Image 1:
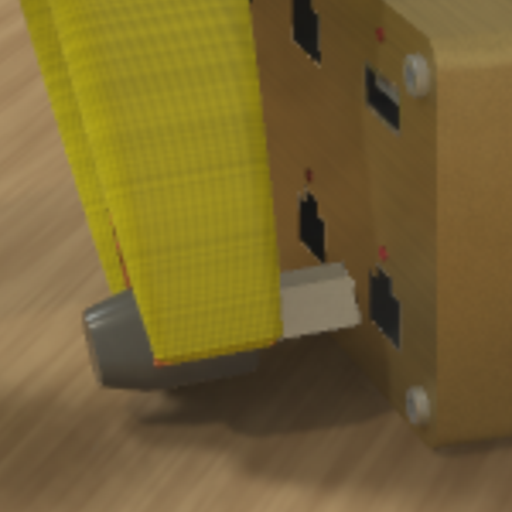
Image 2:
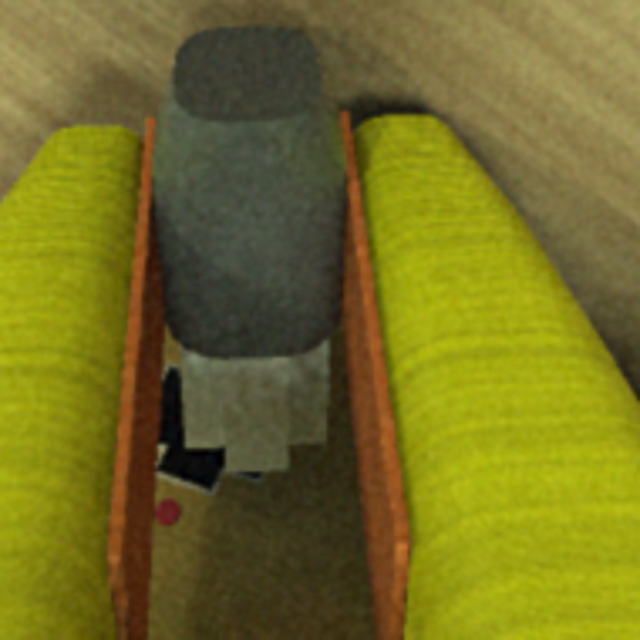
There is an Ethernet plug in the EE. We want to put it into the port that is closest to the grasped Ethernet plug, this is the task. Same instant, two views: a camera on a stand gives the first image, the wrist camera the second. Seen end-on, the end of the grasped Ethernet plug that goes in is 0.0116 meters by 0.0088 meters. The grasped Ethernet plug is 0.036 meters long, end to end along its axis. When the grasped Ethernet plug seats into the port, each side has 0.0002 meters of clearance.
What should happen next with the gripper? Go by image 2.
Tilt the Ethernet plug's rear end 7° left, pivoting on its tip. Turn it 25° clockwise, as seen from its rear end. Move the Ethernet plug 3.8 mm left and 2.8 mm away from the camera. Then slide it straight in.
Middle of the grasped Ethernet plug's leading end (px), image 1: (349, 301)
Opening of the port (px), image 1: (385, 310)
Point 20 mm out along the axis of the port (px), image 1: (246, 329)
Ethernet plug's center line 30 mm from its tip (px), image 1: (137, 340)
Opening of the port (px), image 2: (211, 419)
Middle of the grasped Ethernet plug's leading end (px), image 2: (255, 410)
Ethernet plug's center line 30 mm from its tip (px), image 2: (248, 140)
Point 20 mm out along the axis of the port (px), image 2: (174, 268)
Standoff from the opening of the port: 3.6 mm
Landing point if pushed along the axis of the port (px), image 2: (260, 436)
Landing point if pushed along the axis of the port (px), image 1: (373, 298)
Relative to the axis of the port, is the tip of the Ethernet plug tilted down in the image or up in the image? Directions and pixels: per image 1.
Up
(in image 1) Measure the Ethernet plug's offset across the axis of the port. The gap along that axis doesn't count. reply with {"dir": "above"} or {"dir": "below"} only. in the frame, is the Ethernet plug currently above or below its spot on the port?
{"dir": "above"}
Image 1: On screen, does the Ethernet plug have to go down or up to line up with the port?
Down
